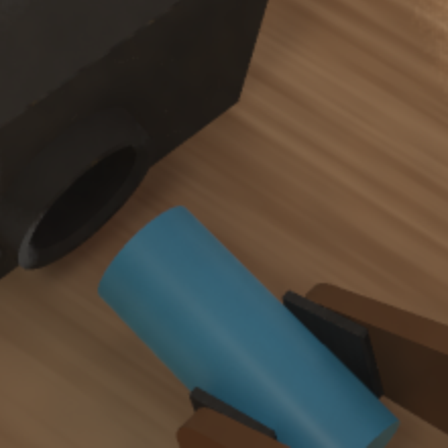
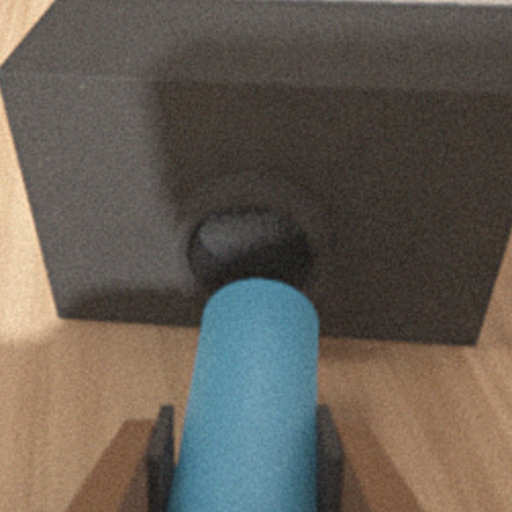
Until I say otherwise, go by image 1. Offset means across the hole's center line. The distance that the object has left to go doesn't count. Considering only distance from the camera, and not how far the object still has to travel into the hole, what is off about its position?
It is too far from the camera

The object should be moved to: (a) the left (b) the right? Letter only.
a

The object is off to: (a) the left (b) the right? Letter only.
b
